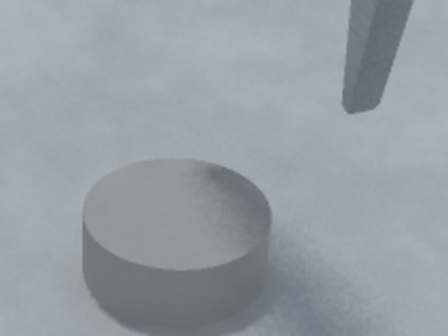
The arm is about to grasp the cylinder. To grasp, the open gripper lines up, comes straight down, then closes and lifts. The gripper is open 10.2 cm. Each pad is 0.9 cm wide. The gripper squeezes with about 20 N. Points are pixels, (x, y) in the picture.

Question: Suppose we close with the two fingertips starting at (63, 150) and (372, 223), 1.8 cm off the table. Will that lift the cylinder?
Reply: No.
